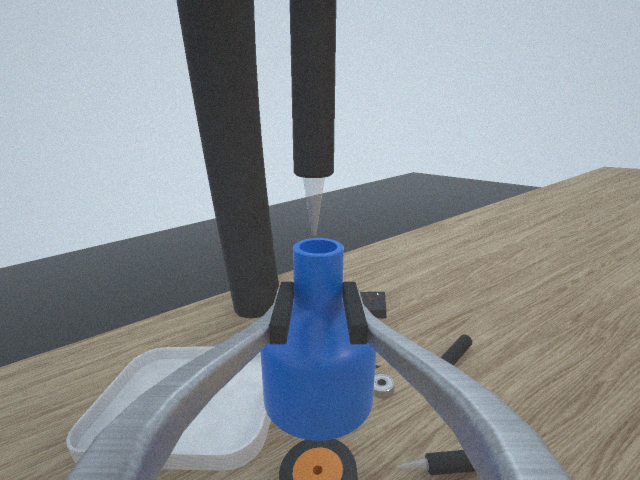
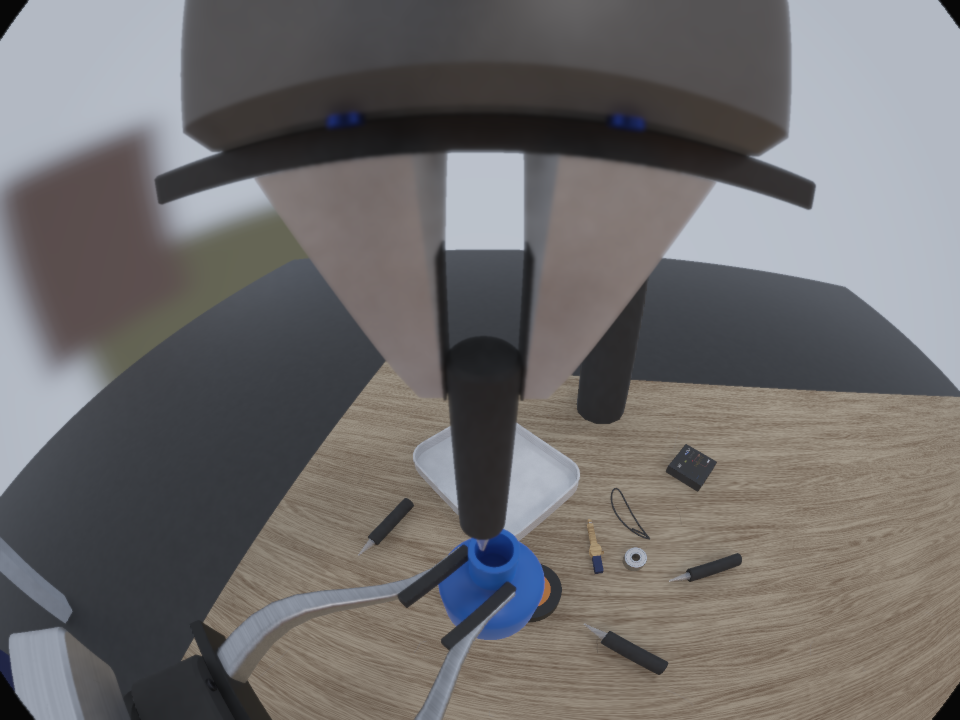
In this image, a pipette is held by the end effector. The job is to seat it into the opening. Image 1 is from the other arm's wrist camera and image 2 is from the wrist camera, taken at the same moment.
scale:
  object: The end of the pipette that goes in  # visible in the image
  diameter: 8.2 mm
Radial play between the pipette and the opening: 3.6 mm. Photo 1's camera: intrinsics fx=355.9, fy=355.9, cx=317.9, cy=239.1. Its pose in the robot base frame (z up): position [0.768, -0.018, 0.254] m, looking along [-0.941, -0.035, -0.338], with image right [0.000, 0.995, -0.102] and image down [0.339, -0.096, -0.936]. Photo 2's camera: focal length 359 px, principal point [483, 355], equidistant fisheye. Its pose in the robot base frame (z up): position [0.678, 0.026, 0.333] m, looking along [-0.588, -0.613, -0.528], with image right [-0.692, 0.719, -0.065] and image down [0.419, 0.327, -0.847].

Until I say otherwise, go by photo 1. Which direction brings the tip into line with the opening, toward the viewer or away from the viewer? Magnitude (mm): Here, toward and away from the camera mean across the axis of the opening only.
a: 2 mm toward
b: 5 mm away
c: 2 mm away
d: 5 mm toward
b

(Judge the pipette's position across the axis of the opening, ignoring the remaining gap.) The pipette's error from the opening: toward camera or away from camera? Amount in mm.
Toward camera, 5 mm.
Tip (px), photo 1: [314, 235]
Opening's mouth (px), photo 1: [318, 246]
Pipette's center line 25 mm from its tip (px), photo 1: [313, 169]
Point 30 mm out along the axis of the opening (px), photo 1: [318, 171]
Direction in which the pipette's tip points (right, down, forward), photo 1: [0.00, 0.94, 0.34]
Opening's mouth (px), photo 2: [494, 549]
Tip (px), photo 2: [482, 548]
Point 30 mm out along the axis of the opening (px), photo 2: [497, 514]
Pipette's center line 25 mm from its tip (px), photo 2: [482, 518]
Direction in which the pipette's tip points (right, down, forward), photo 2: [-0.01, 0.81, 0.59]
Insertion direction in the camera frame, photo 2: [-0.01, 0.81, 0.59]
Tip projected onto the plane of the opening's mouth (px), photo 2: [482, 555]
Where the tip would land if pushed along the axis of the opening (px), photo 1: [314, 250]
